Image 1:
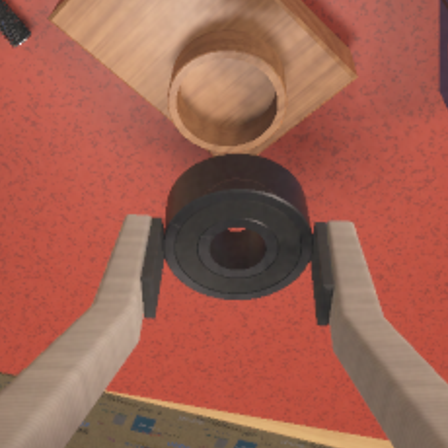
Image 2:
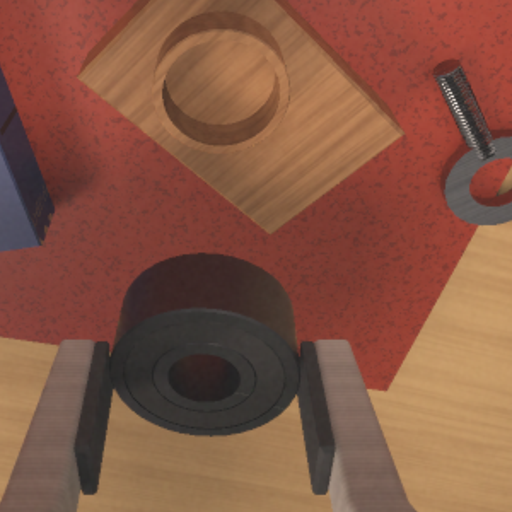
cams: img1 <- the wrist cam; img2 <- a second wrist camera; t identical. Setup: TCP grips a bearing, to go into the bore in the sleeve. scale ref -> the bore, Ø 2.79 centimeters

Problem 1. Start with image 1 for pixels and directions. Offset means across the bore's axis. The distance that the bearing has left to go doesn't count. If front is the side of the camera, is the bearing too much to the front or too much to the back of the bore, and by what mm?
Too much to the front, 10.6 mm.
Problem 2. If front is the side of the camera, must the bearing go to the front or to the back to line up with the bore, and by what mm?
To the back, 10.6 mm.
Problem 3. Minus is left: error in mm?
3.2 mm
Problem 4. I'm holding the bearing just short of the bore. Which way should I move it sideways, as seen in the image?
Left.
